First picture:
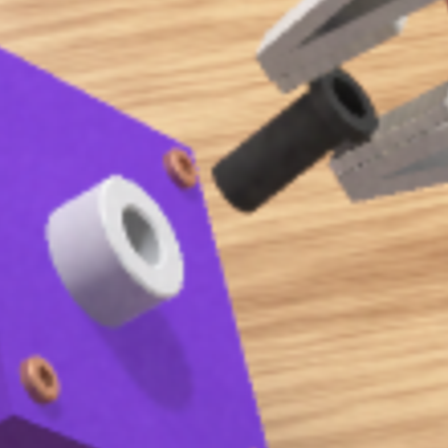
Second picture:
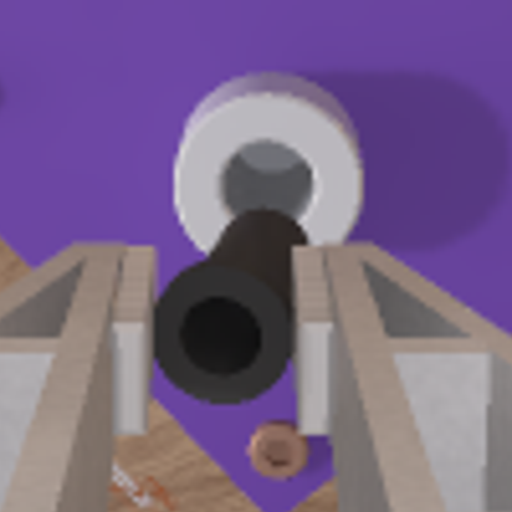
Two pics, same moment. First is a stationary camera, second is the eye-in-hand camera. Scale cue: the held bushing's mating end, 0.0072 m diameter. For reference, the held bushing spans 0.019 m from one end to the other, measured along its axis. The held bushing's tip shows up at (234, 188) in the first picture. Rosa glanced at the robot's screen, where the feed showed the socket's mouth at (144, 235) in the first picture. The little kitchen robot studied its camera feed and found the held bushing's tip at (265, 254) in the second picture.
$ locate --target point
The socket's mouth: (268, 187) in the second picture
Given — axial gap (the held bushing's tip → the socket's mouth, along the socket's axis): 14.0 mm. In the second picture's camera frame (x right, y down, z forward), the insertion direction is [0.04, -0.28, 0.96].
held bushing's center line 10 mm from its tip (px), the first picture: (294, 140)
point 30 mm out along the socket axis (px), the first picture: (345, 121)
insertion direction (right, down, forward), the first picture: [-0.76, 0.51, 0.40]
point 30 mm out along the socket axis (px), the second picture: (261, 304)
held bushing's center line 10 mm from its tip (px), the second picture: (242, 295)
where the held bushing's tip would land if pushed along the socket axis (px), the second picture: (267, 203)
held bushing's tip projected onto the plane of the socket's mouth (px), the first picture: (141, 241)
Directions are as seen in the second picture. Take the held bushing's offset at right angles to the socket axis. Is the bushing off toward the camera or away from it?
away
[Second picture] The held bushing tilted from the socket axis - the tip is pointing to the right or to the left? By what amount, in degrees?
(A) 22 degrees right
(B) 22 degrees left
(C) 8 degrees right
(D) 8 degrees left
C
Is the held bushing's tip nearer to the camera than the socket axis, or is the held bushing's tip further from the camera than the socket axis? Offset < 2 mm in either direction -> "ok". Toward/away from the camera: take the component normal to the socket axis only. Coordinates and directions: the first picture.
ok
